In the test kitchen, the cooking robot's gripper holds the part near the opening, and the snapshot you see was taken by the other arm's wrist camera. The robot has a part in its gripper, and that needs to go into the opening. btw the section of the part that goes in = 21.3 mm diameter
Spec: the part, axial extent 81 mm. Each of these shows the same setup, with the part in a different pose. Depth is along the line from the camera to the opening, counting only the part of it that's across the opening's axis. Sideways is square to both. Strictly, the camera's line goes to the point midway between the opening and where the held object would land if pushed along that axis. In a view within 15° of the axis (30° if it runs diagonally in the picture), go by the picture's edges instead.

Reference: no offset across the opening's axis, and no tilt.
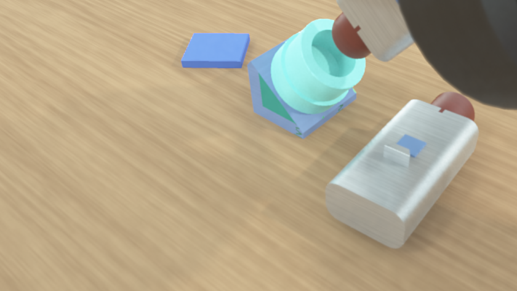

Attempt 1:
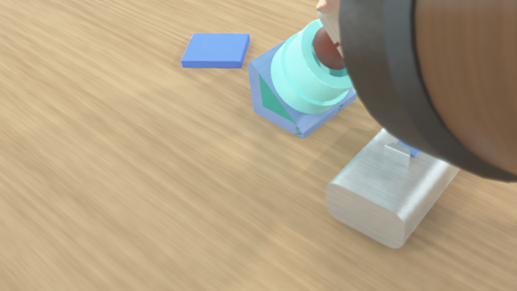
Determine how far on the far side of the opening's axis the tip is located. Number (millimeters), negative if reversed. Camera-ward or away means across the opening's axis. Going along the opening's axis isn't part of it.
-1.2

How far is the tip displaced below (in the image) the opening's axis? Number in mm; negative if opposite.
-2.2
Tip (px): (331,48)
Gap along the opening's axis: 2.0 mm

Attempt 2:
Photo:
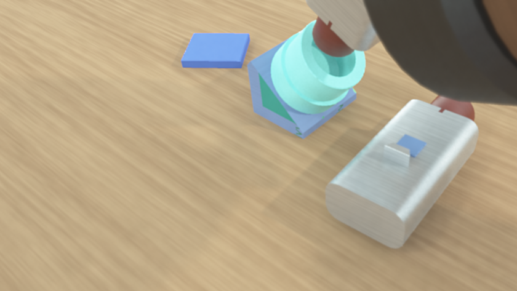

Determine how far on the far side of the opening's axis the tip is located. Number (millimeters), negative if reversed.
-1.5

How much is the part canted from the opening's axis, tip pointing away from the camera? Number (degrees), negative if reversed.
+2

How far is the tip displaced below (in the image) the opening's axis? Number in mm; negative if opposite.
-4.8
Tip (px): (334,38)
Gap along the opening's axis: 8.0 mm

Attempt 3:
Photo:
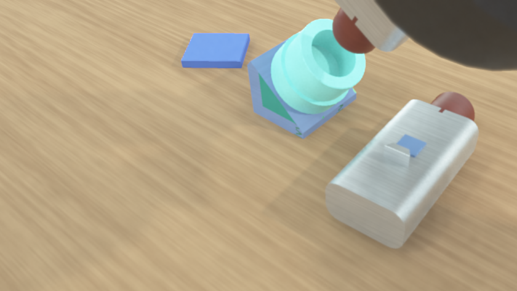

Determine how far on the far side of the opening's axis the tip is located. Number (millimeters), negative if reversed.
-5.3

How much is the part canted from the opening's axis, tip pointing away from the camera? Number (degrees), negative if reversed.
+3
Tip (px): (354,33)
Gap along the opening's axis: 23.6 mm

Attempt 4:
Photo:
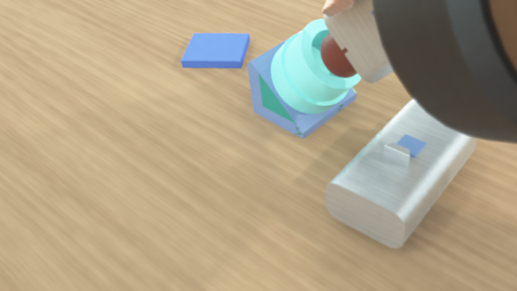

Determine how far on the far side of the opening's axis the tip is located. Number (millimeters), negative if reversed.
-7.3

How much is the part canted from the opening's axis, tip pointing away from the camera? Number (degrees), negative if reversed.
+2

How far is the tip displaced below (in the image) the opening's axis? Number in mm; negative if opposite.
+2.9
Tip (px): (340,56)
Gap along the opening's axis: 9.9 mm

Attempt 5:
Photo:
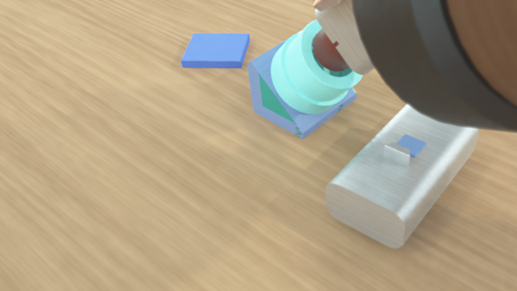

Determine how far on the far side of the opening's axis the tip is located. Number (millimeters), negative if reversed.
-0.5

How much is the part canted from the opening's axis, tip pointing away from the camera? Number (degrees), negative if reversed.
0

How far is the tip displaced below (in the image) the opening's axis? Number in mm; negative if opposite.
-1.3
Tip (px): (331,51)
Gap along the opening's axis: 0.1 mm
